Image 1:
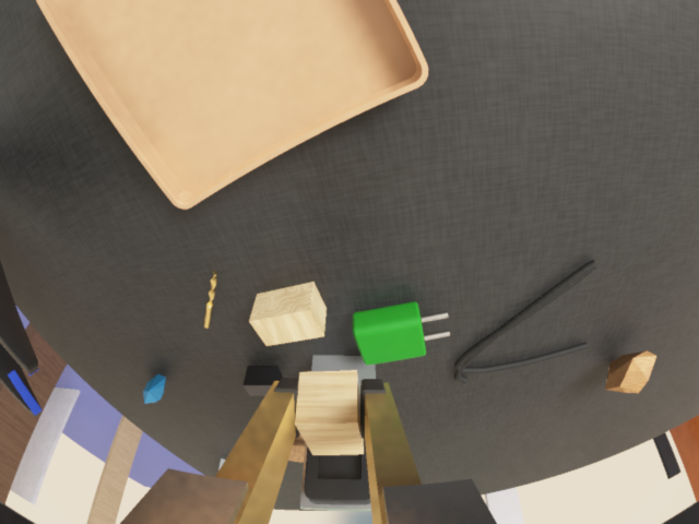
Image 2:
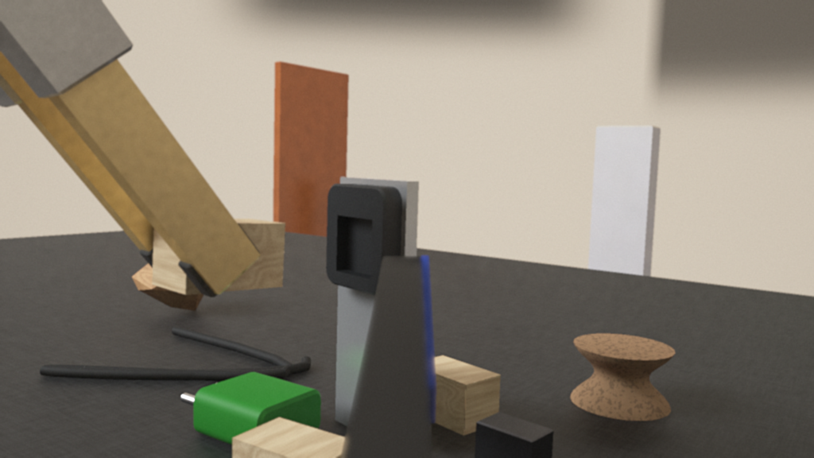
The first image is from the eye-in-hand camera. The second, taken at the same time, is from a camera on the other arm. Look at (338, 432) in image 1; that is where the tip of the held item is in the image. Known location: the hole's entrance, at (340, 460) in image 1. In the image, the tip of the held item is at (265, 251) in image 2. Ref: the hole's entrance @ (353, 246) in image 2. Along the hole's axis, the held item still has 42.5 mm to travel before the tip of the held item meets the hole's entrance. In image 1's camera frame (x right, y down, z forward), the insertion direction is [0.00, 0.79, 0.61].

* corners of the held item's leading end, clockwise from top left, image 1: (315, 411), (362, 410), (363, 454), (312, 455)
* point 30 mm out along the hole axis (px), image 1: (339, 441)
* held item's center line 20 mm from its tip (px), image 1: (333, 416)
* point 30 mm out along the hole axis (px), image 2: (293, 250)
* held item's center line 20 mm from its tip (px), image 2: (219, 253)
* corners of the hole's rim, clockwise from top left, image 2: (337, 215), (372, 219), (370, 279), (336, 270)
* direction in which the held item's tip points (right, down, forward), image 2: [0.69, -0.01, 0.73]
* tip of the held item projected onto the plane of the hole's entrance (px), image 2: (353, 245)
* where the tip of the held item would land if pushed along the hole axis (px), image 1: (340, 460)

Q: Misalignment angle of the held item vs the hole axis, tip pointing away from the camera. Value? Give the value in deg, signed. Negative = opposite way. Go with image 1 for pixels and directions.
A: 2

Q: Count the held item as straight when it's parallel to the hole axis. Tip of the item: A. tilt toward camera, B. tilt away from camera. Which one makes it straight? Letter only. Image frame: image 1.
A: A

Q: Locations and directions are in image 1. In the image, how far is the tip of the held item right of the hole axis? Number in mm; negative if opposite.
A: 0

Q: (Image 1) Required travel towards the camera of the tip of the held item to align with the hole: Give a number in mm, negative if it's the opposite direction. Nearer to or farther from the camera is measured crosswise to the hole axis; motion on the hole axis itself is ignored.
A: 0

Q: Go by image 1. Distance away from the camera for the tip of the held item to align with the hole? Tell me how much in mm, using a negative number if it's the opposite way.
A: 0

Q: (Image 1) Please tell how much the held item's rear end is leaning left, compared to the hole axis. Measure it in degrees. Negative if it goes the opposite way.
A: 5

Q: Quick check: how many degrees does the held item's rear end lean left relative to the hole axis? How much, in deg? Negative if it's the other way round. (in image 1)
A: 5
